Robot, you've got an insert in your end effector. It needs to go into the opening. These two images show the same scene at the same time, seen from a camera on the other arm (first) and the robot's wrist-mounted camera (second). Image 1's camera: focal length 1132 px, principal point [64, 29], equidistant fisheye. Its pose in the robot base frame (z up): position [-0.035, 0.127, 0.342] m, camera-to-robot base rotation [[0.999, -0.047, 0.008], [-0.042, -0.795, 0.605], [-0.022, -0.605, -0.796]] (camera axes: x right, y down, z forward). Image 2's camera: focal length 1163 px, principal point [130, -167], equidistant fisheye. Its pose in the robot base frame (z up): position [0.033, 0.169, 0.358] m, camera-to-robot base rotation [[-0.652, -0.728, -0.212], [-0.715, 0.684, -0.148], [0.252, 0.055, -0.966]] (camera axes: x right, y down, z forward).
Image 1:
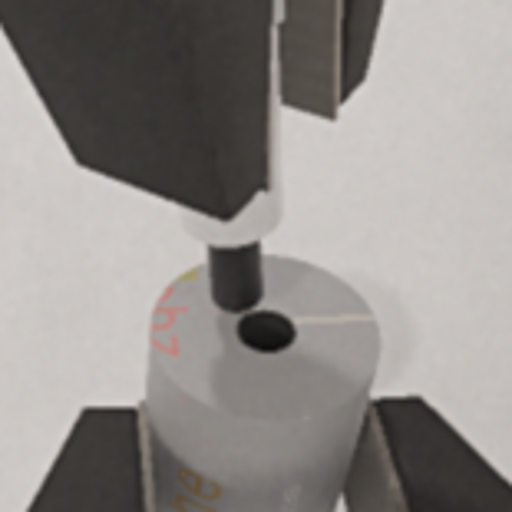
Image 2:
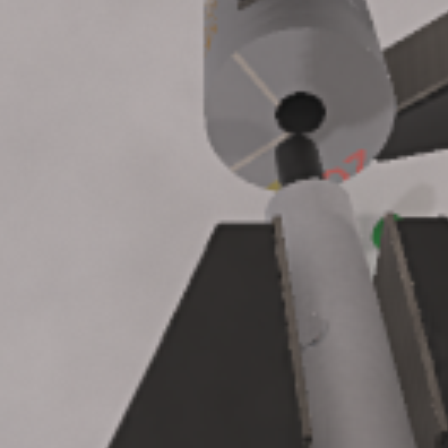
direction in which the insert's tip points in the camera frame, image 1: [0.15, 0.86, 0.48]
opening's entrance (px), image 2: [300, 113]
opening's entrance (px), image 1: [266, 331]
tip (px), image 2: [295, 151]
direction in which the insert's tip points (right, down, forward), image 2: [-0.02, -0.41, 0.91]
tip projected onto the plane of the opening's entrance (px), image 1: [235, 311]
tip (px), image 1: [237, 295]
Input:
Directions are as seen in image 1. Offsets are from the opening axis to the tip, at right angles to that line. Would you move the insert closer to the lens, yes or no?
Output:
Yes
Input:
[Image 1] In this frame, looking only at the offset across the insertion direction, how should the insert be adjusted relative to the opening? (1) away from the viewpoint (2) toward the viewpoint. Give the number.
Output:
2
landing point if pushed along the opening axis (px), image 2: [294, 141]
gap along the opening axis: 0.18 cm
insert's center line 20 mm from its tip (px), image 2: [327, 303]
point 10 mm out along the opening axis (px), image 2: [308, 170]
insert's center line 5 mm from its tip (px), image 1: [234, 248]
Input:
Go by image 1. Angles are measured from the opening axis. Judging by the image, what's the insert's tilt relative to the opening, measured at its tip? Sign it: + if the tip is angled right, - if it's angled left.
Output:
9°
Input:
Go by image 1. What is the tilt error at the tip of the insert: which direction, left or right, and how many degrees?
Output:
Right, 9°
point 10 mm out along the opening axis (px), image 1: [281, 236]
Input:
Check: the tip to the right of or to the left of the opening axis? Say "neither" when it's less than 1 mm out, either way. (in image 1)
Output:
left
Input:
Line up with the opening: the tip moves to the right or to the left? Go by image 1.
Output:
right
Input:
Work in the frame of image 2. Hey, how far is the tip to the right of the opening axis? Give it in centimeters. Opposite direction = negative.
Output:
-0.09
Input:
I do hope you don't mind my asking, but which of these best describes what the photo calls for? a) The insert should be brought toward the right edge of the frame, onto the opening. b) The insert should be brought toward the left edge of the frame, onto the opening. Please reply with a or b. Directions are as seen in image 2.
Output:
a
